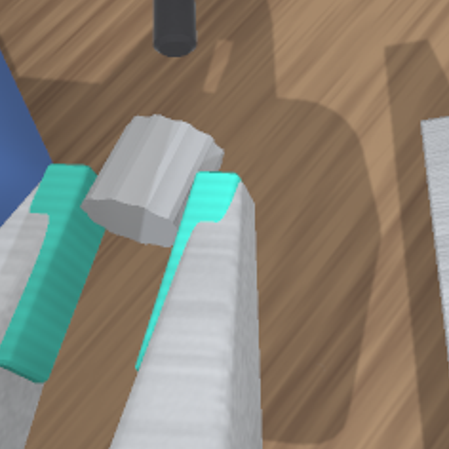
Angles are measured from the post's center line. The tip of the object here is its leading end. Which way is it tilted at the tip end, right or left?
right
